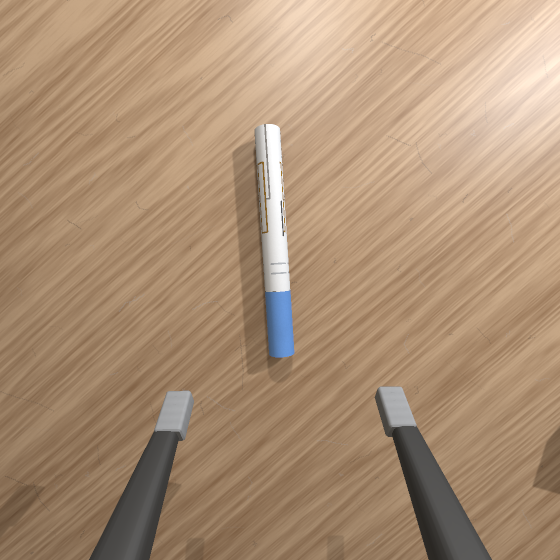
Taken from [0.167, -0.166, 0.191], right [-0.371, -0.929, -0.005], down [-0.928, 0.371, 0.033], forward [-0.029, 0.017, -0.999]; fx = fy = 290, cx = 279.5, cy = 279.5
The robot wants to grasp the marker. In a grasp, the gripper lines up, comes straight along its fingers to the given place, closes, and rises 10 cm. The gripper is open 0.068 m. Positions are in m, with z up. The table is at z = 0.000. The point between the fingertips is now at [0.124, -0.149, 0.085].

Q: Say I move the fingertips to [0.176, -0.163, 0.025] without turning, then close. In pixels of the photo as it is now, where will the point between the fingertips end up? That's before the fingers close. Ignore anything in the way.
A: [271, 258]

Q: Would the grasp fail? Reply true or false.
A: true

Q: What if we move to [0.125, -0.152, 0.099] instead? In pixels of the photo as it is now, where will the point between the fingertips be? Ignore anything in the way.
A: [292, 406]

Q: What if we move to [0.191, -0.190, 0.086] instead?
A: [321, 183]

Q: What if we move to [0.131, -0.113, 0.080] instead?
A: [189, 407]

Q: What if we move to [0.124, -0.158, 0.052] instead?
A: [299, 358]

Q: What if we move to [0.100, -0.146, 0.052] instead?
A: [294, 413]
